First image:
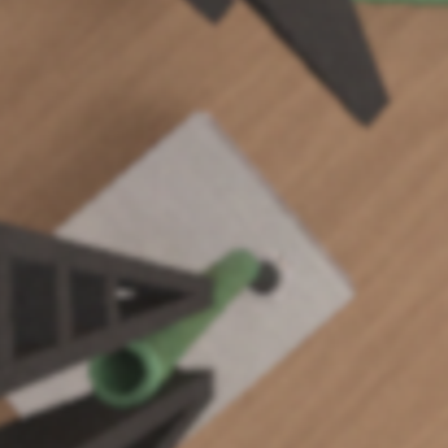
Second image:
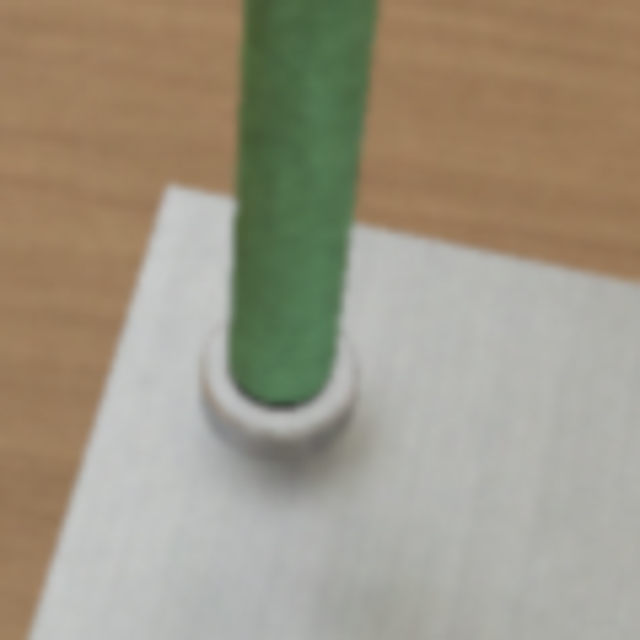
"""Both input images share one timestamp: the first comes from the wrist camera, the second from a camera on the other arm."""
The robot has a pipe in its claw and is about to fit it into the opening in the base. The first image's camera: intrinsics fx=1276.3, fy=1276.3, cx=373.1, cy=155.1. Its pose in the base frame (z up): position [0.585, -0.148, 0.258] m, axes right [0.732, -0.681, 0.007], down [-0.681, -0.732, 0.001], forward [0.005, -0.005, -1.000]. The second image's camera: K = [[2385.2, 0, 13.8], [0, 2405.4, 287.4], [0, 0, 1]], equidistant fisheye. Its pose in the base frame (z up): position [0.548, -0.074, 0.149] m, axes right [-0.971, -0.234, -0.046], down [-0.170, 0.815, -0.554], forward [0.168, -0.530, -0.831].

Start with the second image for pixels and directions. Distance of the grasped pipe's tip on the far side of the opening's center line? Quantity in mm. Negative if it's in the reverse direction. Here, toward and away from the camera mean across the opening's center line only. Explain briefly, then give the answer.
Tip at [281, 353], opening at [279, 365]
Gap along the axis ≈ 8.4 mm
Pushed straight in, it lands at [275, 427]
Its miss has a component of 62.0 px toward the camera
Scale that way ≈ 14.04 px/mm
Offset = 62.0 / 14.04 = 4.4 mm
Final answer: -4.4
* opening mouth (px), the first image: [262, 277]
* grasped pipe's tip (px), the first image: [239, 265]
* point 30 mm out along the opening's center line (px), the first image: [247, 295]
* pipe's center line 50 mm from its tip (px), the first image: [204, 297]
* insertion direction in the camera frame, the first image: [-0.01, 0.00, 1.00]
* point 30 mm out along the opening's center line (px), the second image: [305, 56]
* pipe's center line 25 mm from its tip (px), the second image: [304, 82]
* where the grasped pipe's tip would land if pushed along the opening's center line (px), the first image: [244, 261]
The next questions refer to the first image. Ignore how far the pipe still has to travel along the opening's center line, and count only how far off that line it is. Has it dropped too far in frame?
No
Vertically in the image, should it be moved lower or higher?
Lower
